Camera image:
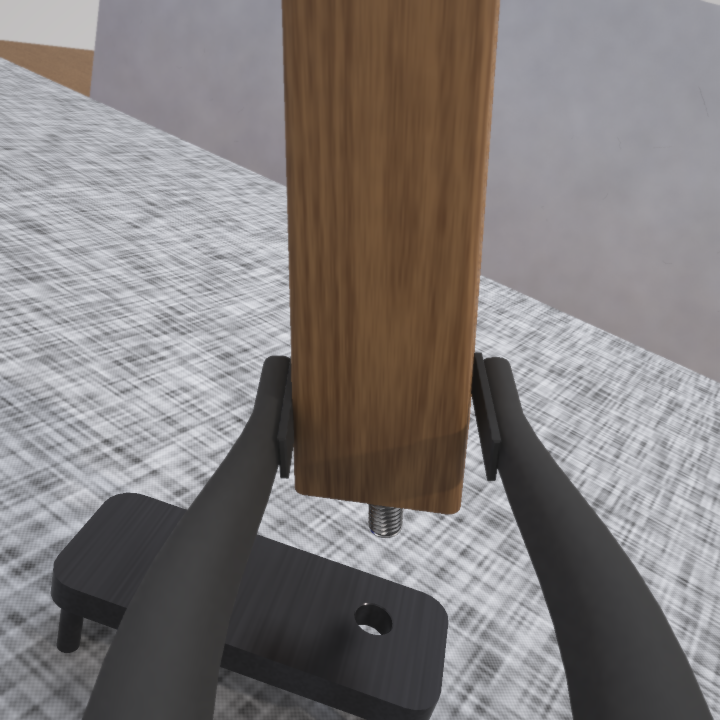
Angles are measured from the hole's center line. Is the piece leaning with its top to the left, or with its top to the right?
Top to the left
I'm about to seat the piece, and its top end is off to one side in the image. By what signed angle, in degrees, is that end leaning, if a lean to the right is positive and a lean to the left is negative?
-12.5°
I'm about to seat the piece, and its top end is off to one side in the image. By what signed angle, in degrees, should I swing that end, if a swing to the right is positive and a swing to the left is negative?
12.5°
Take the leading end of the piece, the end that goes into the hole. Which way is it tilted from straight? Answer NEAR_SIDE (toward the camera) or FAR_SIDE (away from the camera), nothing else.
FAR_SIDE
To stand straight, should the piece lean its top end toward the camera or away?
away
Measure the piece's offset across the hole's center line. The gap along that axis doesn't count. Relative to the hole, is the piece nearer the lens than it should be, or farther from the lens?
Farther
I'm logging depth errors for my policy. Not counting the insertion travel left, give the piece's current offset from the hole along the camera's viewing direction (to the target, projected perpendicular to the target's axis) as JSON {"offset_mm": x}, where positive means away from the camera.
{"offset_mm": 10.8}
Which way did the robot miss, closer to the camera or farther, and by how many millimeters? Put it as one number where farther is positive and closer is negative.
+10.8 mm
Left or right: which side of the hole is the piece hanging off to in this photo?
left
